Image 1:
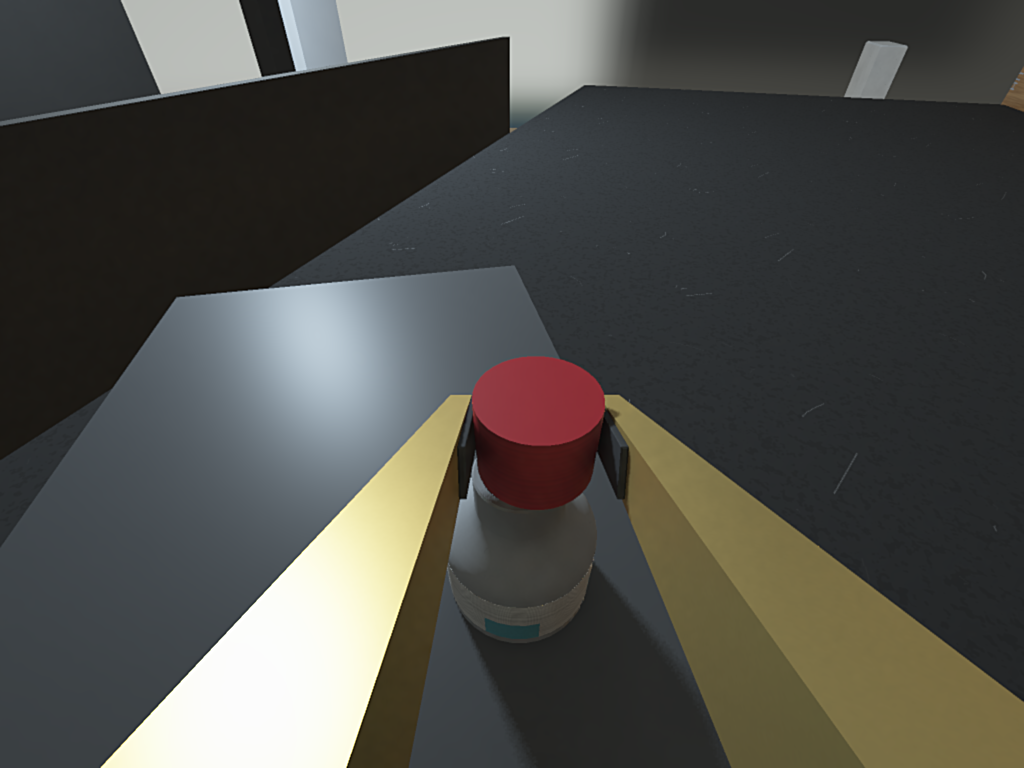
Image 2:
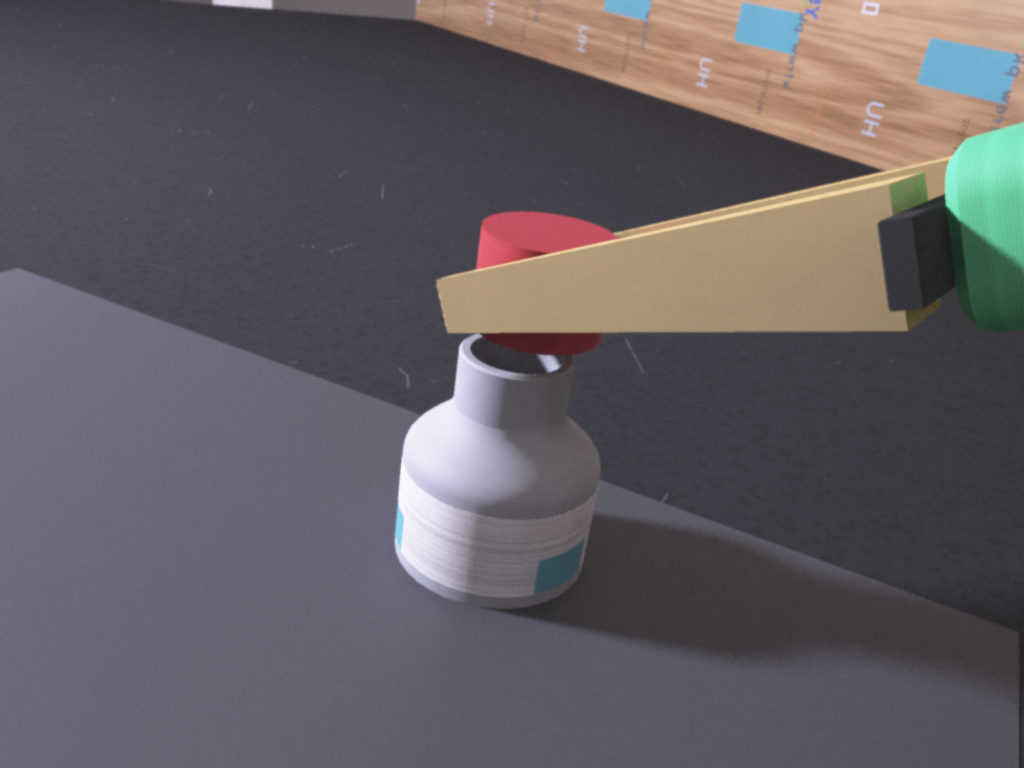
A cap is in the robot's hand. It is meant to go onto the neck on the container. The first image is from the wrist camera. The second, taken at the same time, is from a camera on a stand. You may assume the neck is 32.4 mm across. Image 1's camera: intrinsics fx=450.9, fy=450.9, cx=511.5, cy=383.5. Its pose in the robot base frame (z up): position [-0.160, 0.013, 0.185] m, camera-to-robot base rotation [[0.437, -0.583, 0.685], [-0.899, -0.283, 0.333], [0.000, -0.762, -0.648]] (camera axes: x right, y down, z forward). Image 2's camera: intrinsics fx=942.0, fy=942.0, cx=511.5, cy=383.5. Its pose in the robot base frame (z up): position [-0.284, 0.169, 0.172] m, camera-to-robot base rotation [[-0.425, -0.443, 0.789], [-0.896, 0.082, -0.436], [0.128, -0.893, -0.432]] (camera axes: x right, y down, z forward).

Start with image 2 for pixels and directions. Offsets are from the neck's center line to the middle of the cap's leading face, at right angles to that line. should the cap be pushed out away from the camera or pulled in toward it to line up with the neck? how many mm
pulled in toward the camera, 2.5 mm
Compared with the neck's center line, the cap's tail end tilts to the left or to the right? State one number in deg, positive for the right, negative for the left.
0.0
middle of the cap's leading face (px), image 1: [535, 460]
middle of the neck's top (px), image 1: [520, 470]
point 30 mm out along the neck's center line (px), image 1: [521, 403]
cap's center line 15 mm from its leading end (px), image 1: [536, 427]
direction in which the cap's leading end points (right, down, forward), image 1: [0.00, 0.76, 0.65]
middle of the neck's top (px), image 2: [517, 353]
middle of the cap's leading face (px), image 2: [536, 328]
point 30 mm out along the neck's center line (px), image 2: [532, 250]
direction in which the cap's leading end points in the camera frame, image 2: [-0.13, 0.89, 0.43]
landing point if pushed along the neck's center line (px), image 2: [532, 351]
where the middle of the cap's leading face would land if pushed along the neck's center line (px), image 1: [534, 475]
